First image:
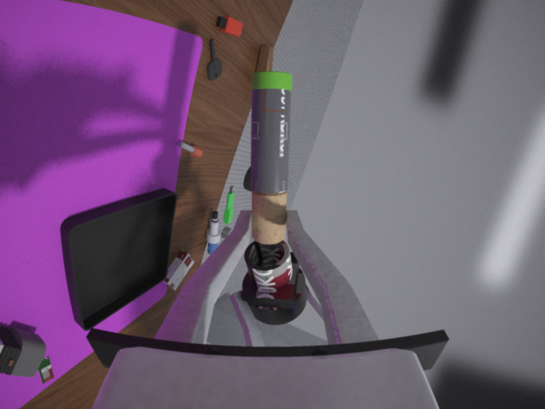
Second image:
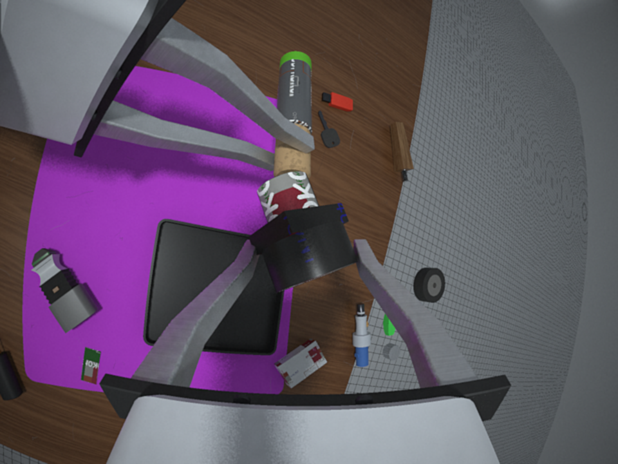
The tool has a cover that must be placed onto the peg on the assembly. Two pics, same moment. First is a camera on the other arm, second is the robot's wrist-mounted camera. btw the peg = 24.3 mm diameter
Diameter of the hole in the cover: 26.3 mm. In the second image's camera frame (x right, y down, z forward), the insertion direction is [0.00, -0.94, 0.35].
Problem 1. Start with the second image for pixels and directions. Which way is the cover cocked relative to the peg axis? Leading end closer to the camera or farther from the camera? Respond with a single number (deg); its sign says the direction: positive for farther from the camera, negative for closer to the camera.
-9.1

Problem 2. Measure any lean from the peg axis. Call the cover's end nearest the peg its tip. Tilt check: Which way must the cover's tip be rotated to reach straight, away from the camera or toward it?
The tip must be rotated 9.1° away from the camera.

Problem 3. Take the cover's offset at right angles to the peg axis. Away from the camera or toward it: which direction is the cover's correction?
Away from the camera.

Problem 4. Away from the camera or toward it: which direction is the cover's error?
Toward the camera.

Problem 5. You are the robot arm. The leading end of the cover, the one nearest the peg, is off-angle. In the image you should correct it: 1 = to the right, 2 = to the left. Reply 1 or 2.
1

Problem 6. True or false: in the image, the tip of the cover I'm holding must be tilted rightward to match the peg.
True
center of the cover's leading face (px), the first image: (266, 252)
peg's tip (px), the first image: (268, 238)
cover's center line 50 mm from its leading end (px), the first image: (275, 291)
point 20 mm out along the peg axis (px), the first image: (267, 262)
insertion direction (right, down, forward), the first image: [0.02, -0.96, -0.28]
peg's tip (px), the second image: (292, 177)
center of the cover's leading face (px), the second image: (281, 183)
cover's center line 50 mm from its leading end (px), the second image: (310, 259)
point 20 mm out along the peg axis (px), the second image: (291, 205)
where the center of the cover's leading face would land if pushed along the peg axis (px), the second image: (282, 173)
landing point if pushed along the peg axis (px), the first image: (266, 242)
